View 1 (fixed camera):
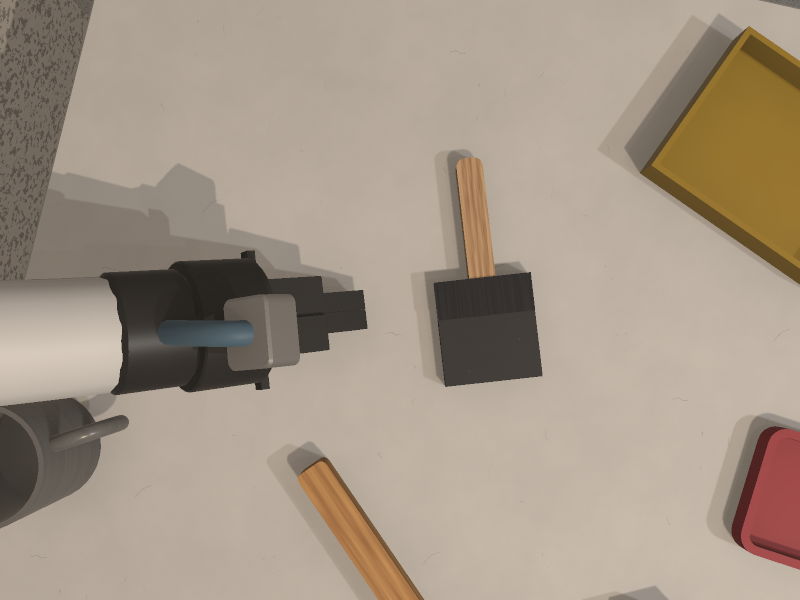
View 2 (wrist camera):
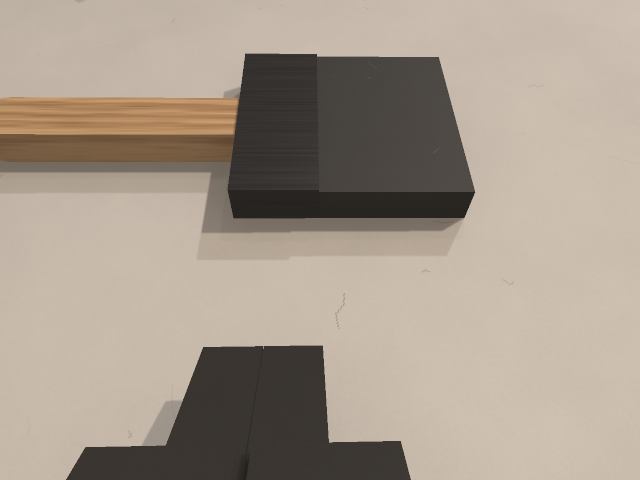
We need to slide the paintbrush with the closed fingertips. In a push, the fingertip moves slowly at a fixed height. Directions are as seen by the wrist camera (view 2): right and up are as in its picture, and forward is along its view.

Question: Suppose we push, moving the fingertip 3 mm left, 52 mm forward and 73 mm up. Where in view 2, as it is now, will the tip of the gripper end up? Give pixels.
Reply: (274, 116)

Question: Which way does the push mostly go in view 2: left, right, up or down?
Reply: up

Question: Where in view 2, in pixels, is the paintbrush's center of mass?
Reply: (274, 129)

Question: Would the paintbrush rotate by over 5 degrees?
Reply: No
